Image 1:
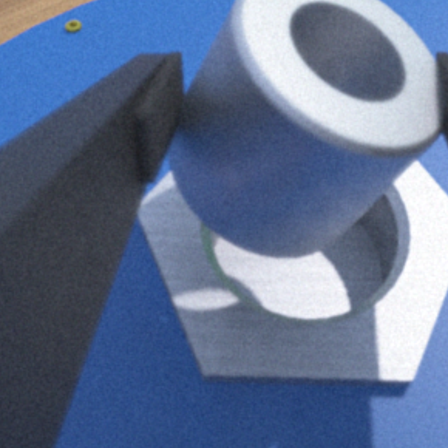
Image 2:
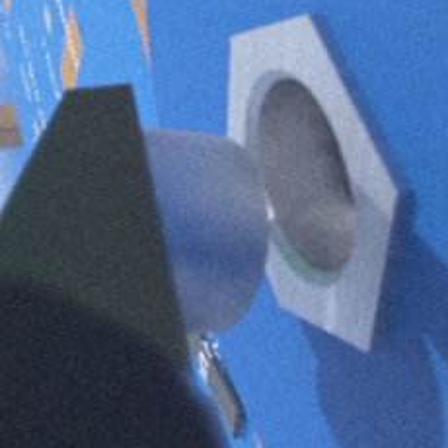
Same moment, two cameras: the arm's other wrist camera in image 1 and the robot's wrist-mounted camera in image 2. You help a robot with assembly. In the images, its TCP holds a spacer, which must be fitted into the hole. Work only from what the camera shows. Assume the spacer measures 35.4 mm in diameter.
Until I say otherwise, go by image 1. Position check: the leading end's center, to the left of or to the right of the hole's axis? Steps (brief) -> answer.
Leading end at x=266, y=158, hole at x=307, y=216
Gap along the axis ≈ 15.6 mm
Pushed straight in, it lands at x=261, y=211
Its miss has a component of 45.8 px to the left
Scale that way ≈ 5.27 px/mm
Offset = 45.8 / 5.27 = 8.7 mm
So: Left
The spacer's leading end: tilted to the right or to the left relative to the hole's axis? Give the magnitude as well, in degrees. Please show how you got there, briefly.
Leading end at x=266, y=158
20 mm back along its center line: x=320, y=87
If it were straight, that would be at x=275, y=75
The difference has a component of 45.8 px to the right
At about 6.53 px/mm, that's 45.8 / 6.53 = 7.0 mm
Its rear end leans asin(7.0 / 20) = 20° that way, so its leading end points to the left
So: 20° left
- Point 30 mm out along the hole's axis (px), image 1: x=327, y=108
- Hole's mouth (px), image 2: x=292, y=177
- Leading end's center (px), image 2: x=210, y=232
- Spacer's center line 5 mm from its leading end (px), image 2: x=186, y=230
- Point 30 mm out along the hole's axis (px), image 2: x=135, y=214
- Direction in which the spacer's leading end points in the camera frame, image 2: [0.88, 0.12, 0.46]
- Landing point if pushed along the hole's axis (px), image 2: x=286, y=212
